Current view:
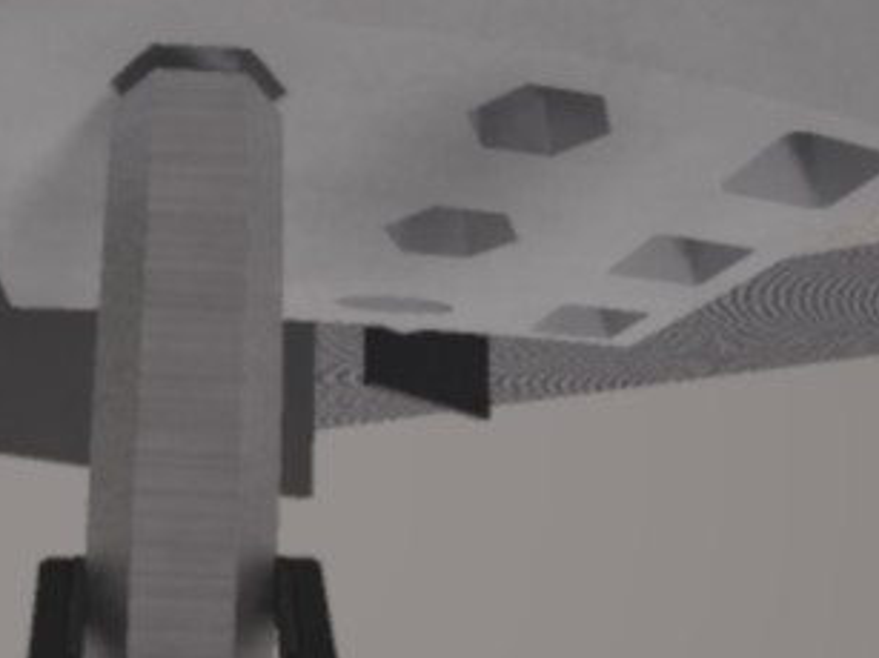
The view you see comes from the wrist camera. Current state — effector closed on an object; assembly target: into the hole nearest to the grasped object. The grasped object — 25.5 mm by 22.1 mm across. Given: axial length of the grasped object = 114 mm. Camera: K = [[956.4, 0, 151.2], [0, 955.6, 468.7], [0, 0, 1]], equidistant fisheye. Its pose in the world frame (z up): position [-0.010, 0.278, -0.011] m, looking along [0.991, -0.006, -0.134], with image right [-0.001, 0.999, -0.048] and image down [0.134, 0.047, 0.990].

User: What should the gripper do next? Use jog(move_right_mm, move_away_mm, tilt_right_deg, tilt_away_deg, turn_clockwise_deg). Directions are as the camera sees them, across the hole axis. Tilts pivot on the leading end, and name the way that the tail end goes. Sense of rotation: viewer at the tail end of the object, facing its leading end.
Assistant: jog(-0.1, -0.5, 0, 0, 0)

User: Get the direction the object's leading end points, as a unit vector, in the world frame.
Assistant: [0.01, 0.00, -1.00]

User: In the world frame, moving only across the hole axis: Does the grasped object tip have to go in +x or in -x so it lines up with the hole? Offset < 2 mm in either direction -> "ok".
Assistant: ok

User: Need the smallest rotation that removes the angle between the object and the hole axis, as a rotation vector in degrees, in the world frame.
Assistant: [0, 0, 0]

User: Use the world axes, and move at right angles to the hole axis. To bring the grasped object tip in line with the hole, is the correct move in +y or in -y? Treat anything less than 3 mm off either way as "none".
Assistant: none

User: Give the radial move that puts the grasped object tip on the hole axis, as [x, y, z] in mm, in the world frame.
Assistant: [-0.5, -0.1, 0.0]

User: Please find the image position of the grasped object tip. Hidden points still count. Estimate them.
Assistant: (197, 102)

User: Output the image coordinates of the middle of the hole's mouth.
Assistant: (197, 88)

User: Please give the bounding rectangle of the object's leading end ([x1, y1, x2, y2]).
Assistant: [126, 67, 269, 134]

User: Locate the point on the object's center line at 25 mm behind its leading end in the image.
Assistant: (192, 256)

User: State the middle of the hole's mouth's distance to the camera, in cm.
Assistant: 14.7 cm

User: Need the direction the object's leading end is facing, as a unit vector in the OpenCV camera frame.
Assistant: [0.04, -0.99, 0.14]

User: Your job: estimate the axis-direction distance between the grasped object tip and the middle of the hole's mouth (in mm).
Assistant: 2.3 mm

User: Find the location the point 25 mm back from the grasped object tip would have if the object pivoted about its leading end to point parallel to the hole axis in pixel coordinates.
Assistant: (192, 256)

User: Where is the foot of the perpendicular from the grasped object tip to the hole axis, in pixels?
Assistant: (197, 101)

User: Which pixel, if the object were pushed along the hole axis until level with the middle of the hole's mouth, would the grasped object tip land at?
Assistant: (198, 89)
